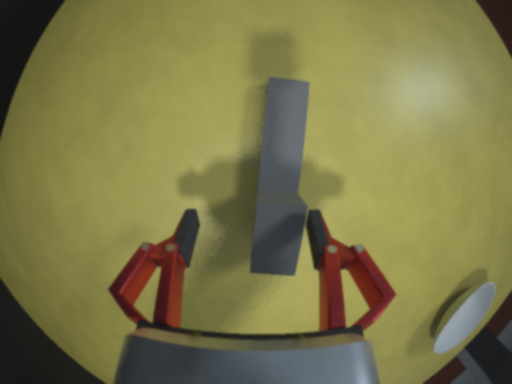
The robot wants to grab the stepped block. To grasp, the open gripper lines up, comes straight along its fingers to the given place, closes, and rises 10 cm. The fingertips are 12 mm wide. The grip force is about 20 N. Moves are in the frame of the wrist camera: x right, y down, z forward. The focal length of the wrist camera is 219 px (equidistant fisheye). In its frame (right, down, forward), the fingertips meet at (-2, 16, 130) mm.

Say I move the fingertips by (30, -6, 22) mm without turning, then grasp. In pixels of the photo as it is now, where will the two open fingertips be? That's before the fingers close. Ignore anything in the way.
(248, 206) and (339, 205)

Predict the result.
It's held firmly, and lifts cleanly.
